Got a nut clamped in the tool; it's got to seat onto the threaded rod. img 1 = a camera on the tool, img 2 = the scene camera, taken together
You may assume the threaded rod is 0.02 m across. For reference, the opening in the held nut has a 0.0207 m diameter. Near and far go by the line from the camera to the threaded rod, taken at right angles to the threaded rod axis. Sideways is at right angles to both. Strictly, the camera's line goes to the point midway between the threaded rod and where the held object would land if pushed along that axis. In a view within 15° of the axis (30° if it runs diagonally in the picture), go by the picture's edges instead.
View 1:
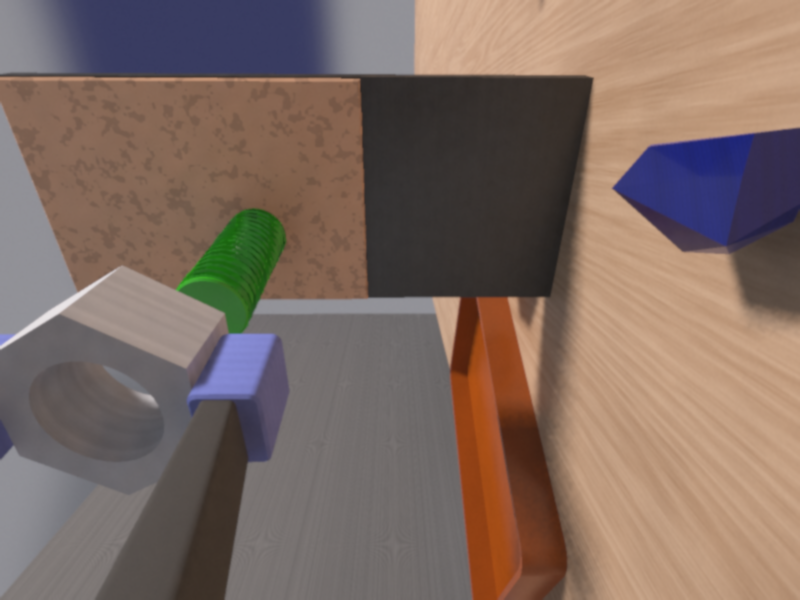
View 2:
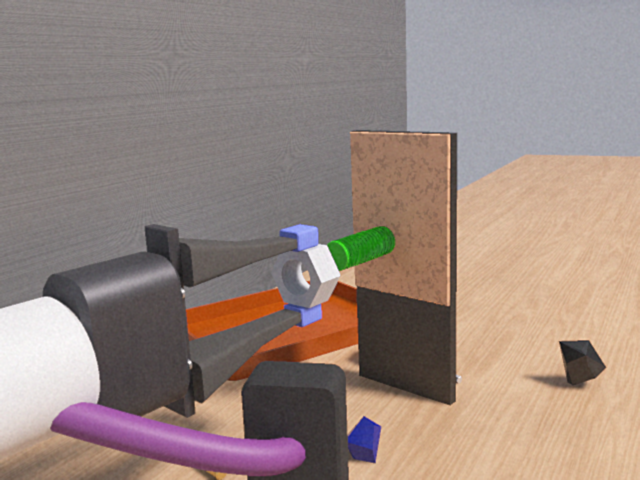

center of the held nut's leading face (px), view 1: (149, 353)
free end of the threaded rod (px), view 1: (209, 312)
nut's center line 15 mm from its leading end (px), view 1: (104, 406)
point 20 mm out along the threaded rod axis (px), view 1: (179, 361)
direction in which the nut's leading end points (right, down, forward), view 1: [0.01, -0.47, 0.88]
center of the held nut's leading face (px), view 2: (314, 270)
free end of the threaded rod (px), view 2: (335, 256)
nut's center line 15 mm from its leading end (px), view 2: (297, 276)
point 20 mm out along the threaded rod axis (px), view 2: (313, 263)
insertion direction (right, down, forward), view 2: [0.66, -0.20, 0.72]
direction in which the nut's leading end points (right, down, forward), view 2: [0.62, -0.19, 0.76]
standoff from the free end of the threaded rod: 29.4 mm
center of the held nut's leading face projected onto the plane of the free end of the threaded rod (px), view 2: (347, 259)
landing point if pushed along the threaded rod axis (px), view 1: (203, 279)
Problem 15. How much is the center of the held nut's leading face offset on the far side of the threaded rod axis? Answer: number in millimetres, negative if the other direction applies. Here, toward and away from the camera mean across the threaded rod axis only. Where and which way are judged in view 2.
-8.5
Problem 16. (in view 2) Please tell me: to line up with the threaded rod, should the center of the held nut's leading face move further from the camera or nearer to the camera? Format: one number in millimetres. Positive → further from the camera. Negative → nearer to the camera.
8.5
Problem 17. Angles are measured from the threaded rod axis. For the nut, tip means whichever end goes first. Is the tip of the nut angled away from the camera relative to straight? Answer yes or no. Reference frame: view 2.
yes
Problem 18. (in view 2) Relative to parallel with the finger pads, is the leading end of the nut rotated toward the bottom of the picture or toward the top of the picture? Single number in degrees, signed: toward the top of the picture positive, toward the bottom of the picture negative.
-1.4
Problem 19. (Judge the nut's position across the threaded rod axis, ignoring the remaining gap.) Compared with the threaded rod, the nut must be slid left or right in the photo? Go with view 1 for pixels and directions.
Right
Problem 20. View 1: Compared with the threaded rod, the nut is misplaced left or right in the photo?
Left
